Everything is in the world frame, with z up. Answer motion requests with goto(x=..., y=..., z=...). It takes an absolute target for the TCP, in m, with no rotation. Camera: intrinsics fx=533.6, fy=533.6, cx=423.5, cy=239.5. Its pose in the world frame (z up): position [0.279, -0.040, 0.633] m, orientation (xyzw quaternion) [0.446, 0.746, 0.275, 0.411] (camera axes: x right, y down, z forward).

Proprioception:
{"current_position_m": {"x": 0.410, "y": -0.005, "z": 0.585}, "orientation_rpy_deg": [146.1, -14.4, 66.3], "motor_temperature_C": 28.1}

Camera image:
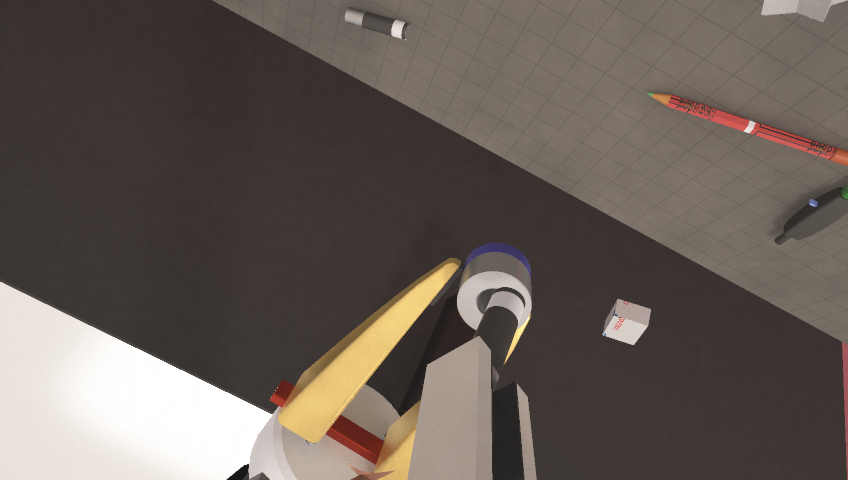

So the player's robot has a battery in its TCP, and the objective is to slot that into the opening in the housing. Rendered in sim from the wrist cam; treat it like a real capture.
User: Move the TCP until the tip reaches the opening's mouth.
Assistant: goto(x=0.426, y=-0.005, z=0.581)
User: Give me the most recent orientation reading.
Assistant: [146.1, -14.4, 66.3]
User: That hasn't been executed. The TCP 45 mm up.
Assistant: goto(x=0.410, y=-0.005, z=0.630)
